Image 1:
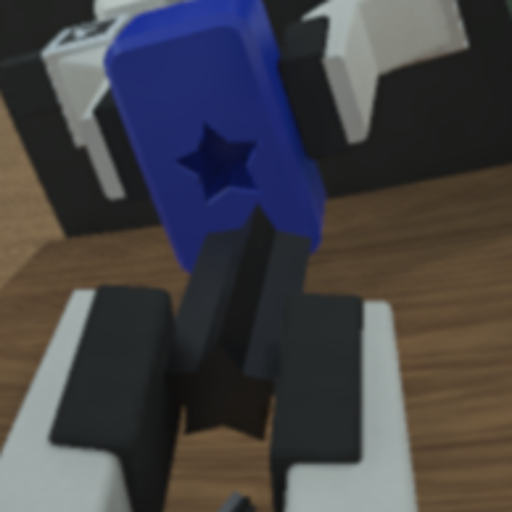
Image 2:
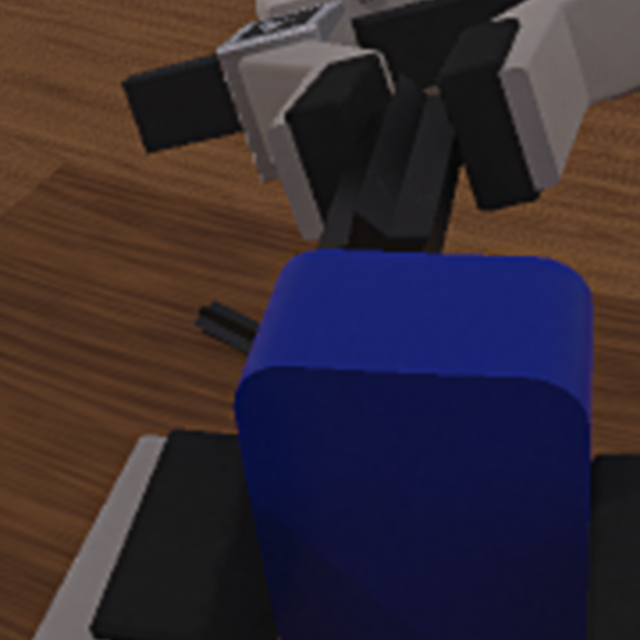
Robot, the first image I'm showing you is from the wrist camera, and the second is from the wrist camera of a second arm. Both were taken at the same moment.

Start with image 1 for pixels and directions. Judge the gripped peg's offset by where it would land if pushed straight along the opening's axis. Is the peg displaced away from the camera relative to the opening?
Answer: No
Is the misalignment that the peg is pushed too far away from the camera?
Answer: No
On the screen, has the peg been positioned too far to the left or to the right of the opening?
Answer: It has been positioned too far to the right.
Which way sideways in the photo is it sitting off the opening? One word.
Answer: right
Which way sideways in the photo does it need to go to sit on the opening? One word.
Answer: left
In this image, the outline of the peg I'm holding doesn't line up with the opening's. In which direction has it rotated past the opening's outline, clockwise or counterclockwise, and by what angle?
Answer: Clockwise, 16°.
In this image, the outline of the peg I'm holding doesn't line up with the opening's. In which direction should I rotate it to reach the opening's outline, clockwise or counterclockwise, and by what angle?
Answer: Counterclockwise, 16°.
